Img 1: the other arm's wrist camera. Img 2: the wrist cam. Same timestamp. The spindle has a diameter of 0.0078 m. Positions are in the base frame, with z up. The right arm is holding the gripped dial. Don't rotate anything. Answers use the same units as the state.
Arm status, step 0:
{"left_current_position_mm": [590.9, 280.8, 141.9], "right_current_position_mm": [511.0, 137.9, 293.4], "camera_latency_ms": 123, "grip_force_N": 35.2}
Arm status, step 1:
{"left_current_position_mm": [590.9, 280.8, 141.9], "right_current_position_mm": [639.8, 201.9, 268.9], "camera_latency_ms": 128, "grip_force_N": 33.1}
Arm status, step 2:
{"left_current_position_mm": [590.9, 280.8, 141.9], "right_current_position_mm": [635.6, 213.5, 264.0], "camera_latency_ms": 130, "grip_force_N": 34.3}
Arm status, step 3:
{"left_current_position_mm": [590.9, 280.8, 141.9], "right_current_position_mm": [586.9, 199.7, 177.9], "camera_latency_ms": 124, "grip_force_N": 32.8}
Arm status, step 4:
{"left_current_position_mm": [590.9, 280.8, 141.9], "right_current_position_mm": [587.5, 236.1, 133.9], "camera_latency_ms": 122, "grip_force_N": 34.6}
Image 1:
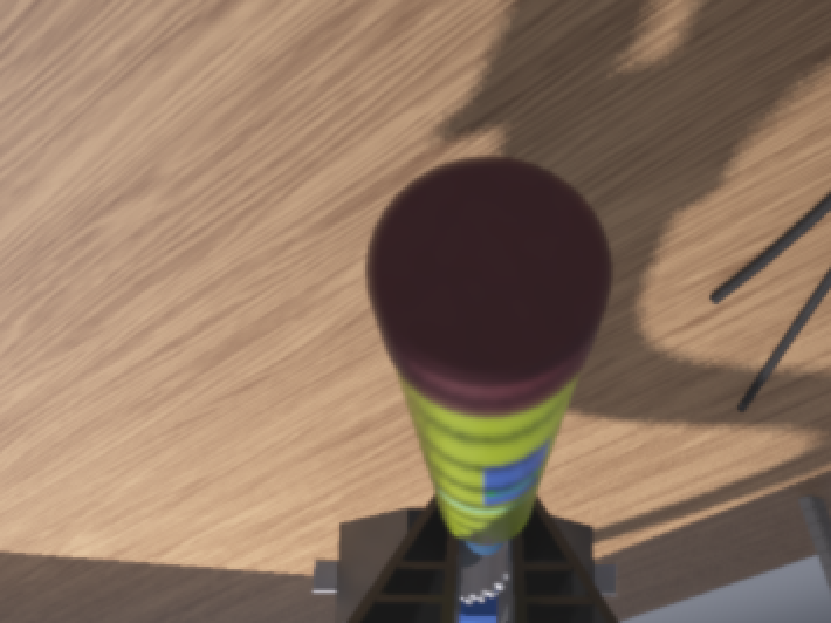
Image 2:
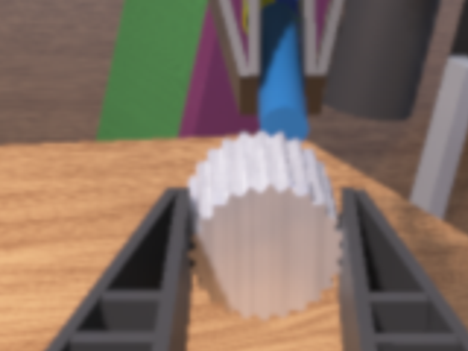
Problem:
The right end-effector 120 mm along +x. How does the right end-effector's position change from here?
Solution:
[120.0, 0.0, 0.0]

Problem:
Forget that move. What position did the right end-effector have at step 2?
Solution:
[635.6, 213.5, 264.0]

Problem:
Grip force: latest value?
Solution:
34.6 N
